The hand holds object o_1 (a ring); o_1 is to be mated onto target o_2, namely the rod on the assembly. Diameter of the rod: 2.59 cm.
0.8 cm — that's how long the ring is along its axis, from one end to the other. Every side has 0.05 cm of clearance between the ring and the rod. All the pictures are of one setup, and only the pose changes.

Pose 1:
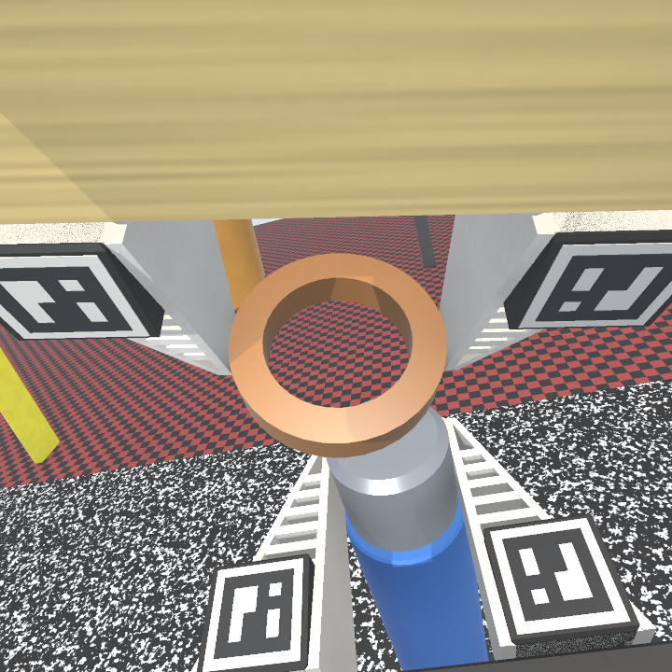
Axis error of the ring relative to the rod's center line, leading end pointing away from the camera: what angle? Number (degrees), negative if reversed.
24
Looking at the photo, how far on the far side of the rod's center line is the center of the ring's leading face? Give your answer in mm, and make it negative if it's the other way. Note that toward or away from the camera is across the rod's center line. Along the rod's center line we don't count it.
4.9
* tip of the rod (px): [384, 434]
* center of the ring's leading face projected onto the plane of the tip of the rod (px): [358, 424]
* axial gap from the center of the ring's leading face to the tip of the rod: 18.9 mm

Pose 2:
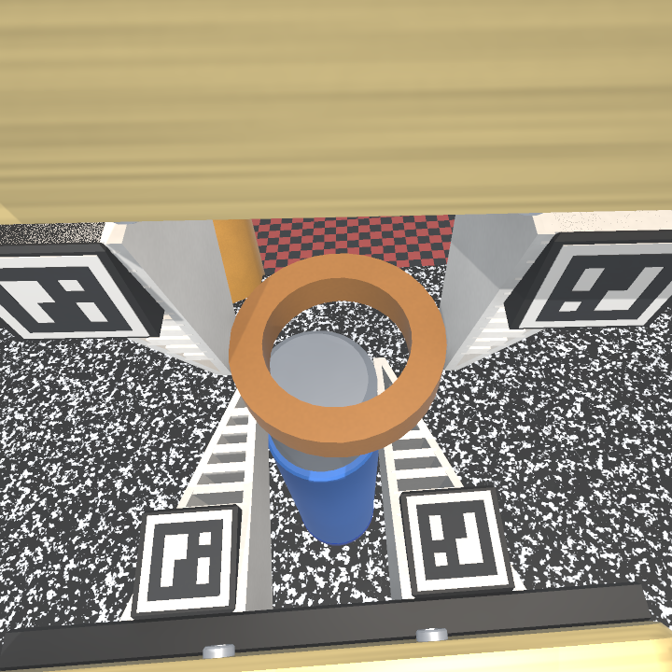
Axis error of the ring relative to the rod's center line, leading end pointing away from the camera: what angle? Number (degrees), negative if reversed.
0
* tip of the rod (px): [315, 378]
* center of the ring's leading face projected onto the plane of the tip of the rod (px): [340, 378]
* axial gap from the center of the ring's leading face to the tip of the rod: 8.8 mm

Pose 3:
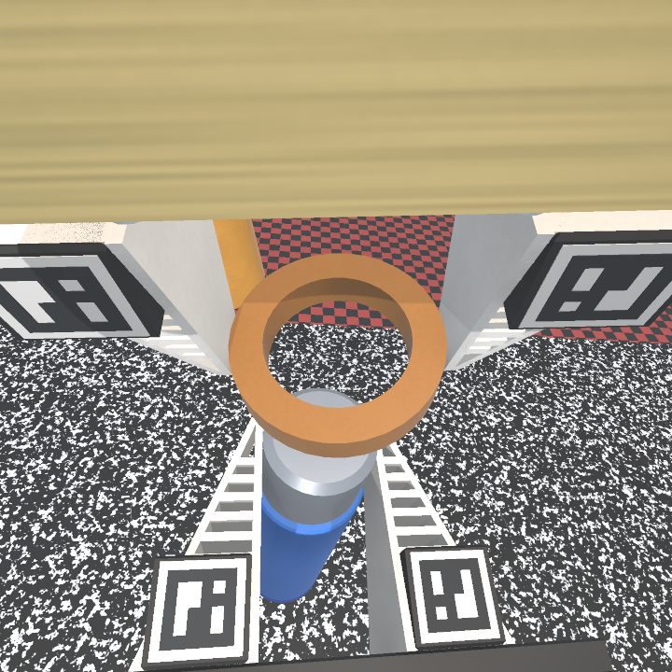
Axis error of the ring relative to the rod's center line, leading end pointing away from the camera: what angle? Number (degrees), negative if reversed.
8
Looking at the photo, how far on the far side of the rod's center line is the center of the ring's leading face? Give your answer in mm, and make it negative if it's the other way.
5.2
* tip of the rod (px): [322, 434]
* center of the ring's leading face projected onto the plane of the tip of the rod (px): [322, 412]
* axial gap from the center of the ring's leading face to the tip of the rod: 22.4 mm

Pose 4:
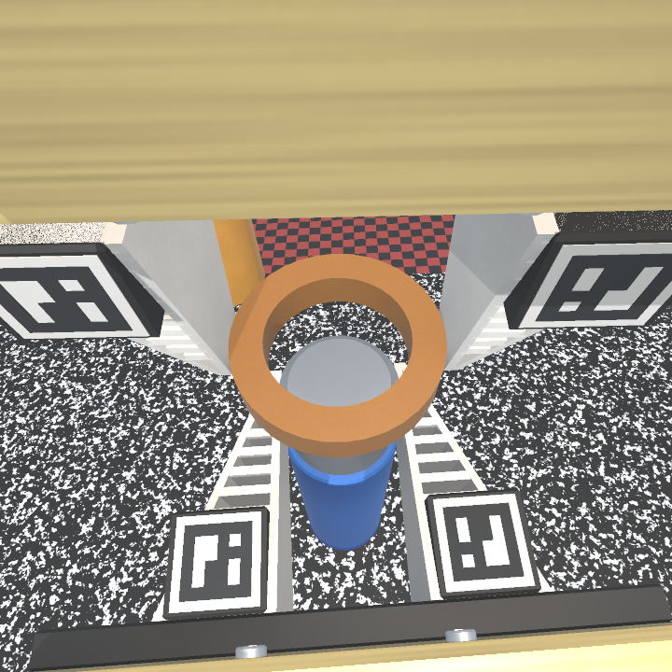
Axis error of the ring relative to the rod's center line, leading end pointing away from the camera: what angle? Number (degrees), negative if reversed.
0
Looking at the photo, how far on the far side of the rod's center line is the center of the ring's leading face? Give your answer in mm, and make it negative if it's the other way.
-0.1
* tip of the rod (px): [339, 383]
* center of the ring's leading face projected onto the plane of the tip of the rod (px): [339, 383]
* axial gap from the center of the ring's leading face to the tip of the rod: 10.8 mm

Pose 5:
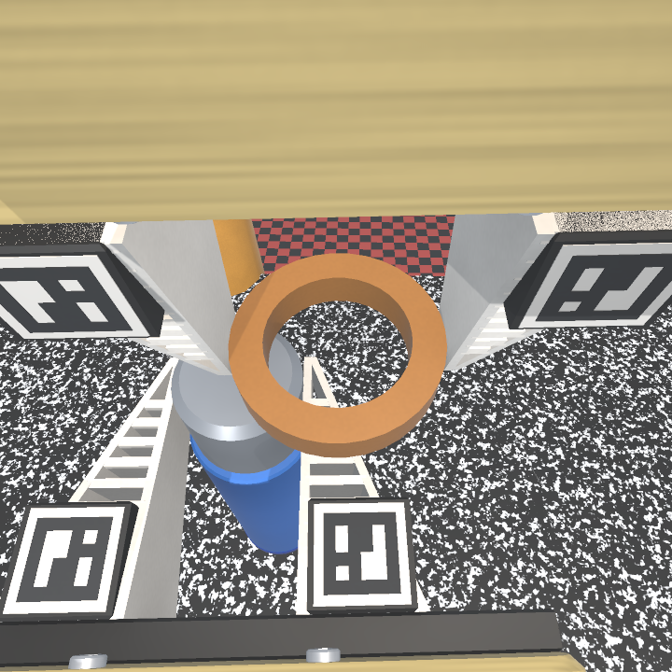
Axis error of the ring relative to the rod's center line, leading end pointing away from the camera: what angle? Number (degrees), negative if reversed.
1
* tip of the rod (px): [236, 373]
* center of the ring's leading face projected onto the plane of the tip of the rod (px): [338, 367]
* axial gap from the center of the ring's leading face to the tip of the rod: 3.5 mm

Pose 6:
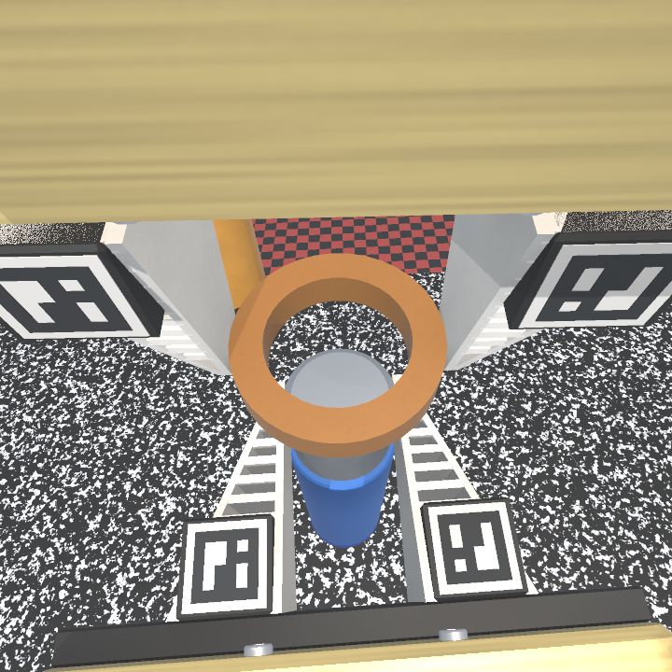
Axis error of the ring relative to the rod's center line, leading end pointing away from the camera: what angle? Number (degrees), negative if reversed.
0
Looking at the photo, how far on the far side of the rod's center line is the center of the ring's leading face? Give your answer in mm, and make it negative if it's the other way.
0.0
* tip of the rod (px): [339, 395]
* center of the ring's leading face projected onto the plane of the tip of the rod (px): [339, 395]
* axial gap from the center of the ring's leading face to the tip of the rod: 17.5 mm

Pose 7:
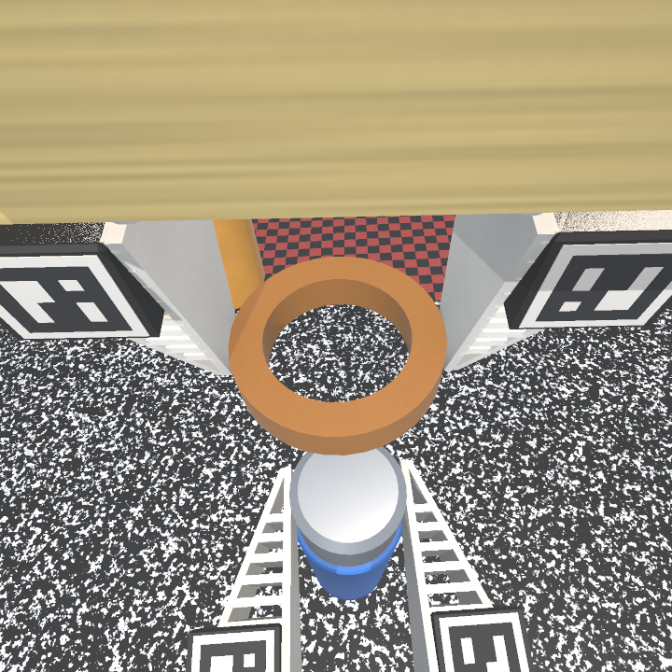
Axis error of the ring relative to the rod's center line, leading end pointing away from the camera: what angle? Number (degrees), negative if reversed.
-5
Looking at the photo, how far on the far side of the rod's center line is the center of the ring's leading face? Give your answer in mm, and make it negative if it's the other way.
18.1
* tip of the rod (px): [347, 488]
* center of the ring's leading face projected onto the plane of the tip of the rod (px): [340, 410]
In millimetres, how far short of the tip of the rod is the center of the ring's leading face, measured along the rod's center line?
Hard to tell from nearly end-on: about 23 to 36 mm. A side view would settle it.
